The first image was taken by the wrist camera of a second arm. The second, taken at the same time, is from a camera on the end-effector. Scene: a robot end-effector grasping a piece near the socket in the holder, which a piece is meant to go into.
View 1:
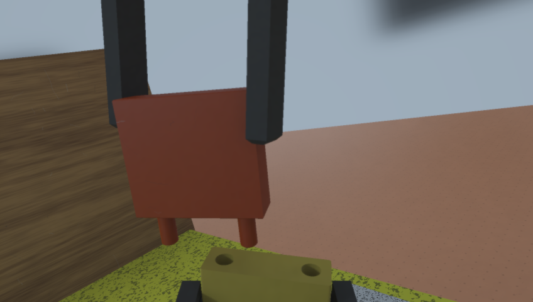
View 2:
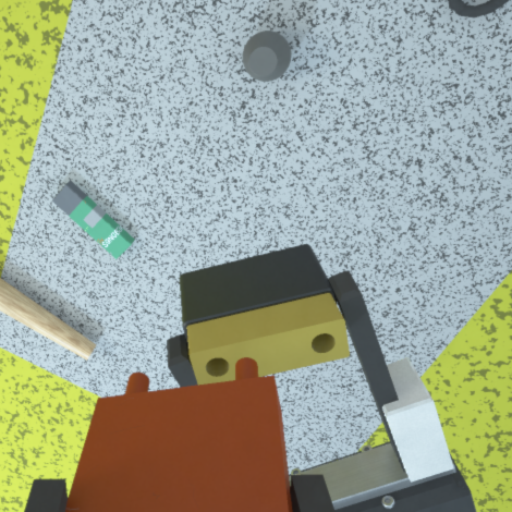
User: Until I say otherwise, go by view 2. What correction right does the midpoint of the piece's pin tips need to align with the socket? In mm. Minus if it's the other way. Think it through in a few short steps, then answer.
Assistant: Leading end at x=192, y=372, socket at x=270, y=355
Gap along the axis ≈ 4.3 mm
Pushed straight in, it lands at x=191, y=363
Its miss has a component of 78.9 px left
Scale that way ≈ 3.07 px/mm
Offset = 78.9 / 3.07 = 25.7 mm
Answer: 25.7
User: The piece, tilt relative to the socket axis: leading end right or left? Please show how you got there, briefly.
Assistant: Leading end at x=192, y=372
30 mm back along its center line: x=185, y=442
If it were straight, that would be at x=198, y=443
The difference has a component of 12.3 px left
At about 3.64 px/mm, that's 12.3 / 3.64 = 3.4 mm
Its back end leans asin(3.4 / 30) = 7° that way, so its leading end points right
Answer: Right
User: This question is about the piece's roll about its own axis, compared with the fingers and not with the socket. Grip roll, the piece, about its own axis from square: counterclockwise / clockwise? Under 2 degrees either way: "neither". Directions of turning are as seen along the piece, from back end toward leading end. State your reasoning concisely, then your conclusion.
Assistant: Across its leading end, its midline runs from x=129, y=380 to x=257, y=363
Square in the fingers, that would run from x=127, y=369 to x=258, y=375
So it's rolled about 13° counterclockwise
Answer: Counterclockwise
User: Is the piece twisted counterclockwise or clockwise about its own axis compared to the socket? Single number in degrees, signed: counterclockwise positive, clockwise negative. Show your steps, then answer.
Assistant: Across its leading end, its midline runs from x=129, y=380 to x=257, y=363
Matched to the socket, that would run from x=129, y=381 to x=257, y=362
So it's rolled about 1° clockwise
Answer: -1
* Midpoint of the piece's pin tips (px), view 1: x=208, y=243
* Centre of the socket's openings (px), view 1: x=267, y=264
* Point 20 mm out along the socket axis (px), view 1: x=267, y=219
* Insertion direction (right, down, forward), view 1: [-0.01, 0.95, 0.30]
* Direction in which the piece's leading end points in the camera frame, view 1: [0.09, 0.96, 0.26]
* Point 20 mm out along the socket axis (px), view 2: x=281, y=397
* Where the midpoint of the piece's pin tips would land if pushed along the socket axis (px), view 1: x=209, y=251
